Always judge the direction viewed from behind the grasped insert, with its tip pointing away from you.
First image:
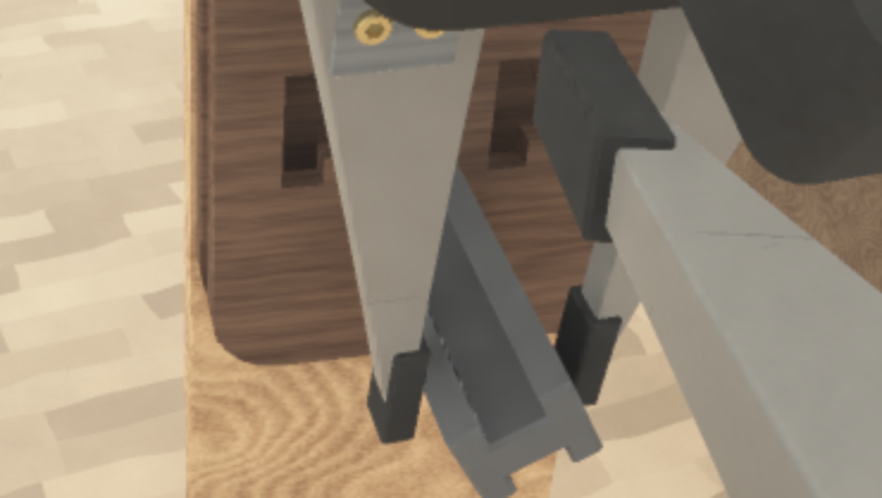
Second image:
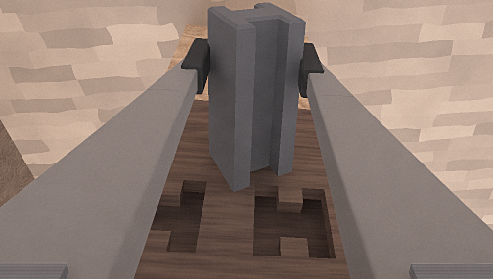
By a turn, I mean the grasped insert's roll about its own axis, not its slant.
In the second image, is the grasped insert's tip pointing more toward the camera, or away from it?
Away
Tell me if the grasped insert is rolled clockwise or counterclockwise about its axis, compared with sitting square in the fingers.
Counterclockwise
